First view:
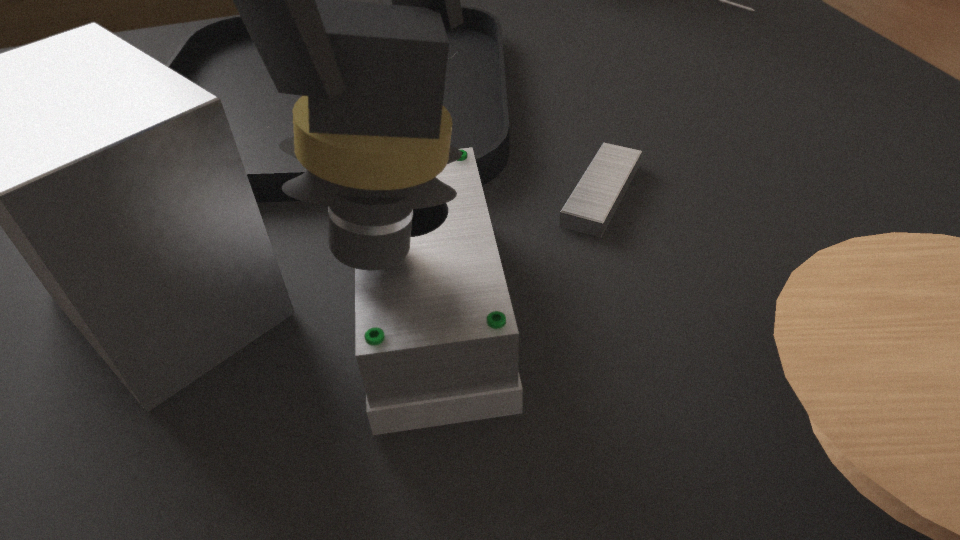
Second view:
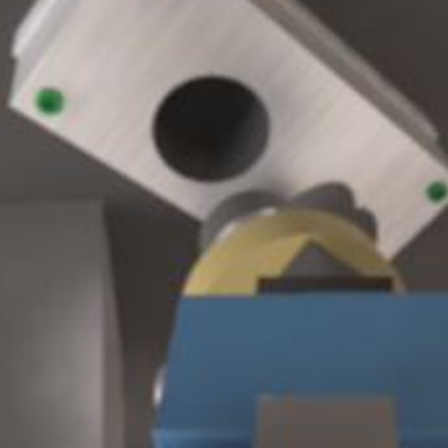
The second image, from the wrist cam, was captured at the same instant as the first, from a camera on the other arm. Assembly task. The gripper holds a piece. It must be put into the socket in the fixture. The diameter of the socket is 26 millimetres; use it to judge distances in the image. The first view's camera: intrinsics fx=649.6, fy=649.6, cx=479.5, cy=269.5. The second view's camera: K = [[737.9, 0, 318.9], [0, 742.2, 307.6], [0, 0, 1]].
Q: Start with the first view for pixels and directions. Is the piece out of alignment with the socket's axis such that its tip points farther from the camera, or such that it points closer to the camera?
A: closer
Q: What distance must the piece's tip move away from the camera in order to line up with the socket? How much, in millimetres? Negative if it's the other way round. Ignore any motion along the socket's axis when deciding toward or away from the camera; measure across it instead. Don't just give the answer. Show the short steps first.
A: The first view: tip at (369, 246), socket at (410, 212)
The second view: tip at (251, 237), socket at (212, 132)
Let g be the gap along the axis, d the offset away from the first view's camera, and s the offset to the right in the first view
s ≈ -15.2 mm
In the first view it looks -8.8 mm out along the axis: 0.79 g + 0.62 d + 0.03 s = -8.8
In the second view it looks 25.4 mm out along the axis: 0.48 g - 0.63 d - 0.61 s = 25.4
Solving: g = 6.0 mm, d = -21.1 mm
Final answer: +21.1
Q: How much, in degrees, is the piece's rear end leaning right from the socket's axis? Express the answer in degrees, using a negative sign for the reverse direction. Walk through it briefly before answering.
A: Tip at (369, 246)
50 mm back along its center line: (374, 96)
If it were straight, that would be at (339, 103)
The difference has a component of 35.5 px right
At about 3.83 px/mm, that's 35.5 / 3.83 = 9.3 mm
Its rear end leans asin(9.3 / 50) = 11° that way, so its tip points left
Final answer: +11
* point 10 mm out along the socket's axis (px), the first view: (407, 189)
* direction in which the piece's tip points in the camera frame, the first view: [-0.13, 0.78, 0.62]
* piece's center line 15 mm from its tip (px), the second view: (266, 266)
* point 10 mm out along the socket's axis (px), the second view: (217, 155)
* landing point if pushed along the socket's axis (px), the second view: (248, 223)
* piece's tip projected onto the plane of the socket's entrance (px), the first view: (372, 260)
